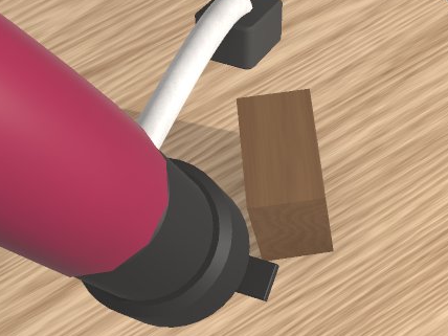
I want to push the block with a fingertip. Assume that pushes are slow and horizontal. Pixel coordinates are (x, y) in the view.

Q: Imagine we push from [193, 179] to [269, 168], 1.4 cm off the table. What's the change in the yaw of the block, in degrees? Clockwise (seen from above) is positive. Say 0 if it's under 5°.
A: 15
